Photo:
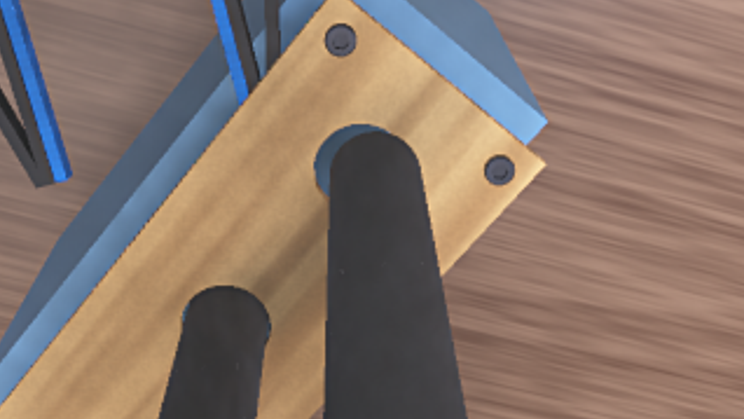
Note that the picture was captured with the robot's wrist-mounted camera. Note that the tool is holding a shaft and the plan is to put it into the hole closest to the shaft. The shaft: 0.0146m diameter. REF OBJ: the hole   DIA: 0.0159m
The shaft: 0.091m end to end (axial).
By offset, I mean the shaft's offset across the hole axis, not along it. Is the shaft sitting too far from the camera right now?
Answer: No
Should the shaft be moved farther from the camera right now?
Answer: Yes
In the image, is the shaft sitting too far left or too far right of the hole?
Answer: Right
